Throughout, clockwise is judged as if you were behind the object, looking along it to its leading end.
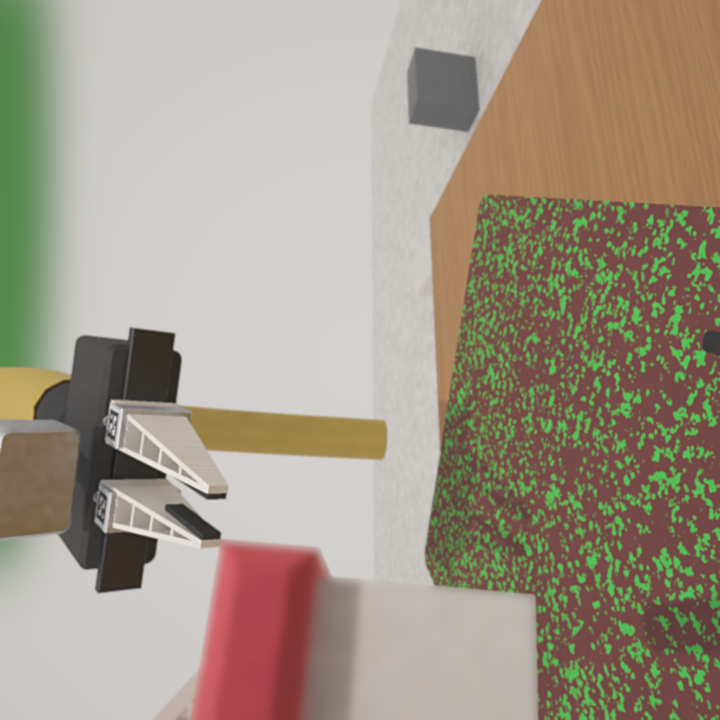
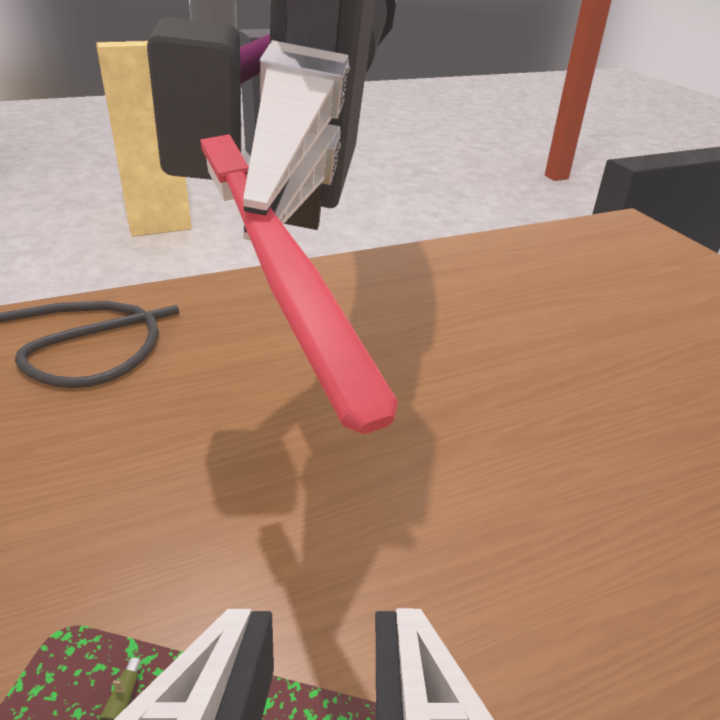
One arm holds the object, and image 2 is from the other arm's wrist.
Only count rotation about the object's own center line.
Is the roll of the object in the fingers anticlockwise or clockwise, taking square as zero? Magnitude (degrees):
Clockwise, 5°
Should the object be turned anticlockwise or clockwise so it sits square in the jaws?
Anticlockwise
